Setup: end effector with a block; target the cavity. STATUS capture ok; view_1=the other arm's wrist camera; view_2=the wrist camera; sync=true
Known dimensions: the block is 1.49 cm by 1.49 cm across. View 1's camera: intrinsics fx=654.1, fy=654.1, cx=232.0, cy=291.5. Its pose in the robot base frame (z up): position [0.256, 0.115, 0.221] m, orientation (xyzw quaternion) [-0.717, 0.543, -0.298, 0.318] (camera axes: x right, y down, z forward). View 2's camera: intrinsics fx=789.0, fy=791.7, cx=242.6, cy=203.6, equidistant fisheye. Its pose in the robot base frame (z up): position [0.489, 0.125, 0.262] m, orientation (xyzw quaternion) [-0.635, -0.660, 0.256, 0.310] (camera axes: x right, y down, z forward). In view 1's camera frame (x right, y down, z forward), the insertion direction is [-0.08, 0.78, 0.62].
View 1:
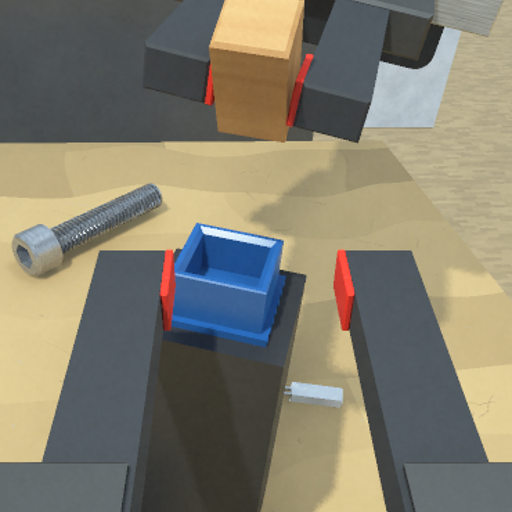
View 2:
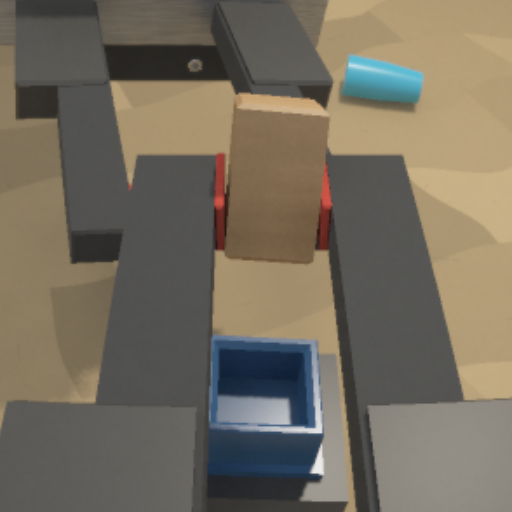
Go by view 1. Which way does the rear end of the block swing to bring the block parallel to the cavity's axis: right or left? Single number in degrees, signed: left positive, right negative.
-5.3

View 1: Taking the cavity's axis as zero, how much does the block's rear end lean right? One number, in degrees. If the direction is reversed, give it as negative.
-5.3

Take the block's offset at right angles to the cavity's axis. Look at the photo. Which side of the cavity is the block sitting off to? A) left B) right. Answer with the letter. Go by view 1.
B

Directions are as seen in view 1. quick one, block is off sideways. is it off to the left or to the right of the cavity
to the right

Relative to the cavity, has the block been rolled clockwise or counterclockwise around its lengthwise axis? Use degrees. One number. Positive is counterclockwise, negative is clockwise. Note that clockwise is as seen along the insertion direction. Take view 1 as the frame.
0.0

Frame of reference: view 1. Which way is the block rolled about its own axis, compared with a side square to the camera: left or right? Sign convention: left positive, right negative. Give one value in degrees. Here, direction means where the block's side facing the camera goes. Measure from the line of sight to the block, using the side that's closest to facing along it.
13.8

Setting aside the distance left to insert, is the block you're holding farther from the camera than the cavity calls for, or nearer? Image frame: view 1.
Nearer

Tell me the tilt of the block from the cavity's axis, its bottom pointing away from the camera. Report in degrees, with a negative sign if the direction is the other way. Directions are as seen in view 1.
27.6

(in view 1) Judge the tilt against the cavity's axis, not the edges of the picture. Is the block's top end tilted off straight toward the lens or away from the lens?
Toward the lens, 27.6 degrees.
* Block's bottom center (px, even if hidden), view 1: [259, 112]
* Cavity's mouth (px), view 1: [229, 255]
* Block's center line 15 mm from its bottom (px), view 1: [258, 63]
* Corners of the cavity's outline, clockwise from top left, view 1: [203, 229], [271, 243], [257, 283], [183, 268]
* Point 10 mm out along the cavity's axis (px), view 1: [232, 222]
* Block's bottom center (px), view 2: [265, 249]
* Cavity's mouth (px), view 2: [262, 382]
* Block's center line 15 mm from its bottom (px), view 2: [274, 165]
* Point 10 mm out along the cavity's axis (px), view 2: [268, 354]
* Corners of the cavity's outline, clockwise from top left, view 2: [219, 344], [305, 349], [309, 422], [217, 418]
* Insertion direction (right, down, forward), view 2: [-0.08, 0.73, 0.68]
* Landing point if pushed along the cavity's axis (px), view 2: [245, 379]
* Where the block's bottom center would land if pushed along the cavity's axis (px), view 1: [242, 259]

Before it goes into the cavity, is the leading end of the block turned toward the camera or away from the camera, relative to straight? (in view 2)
toward

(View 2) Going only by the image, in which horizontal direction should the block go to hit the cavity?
Rightward
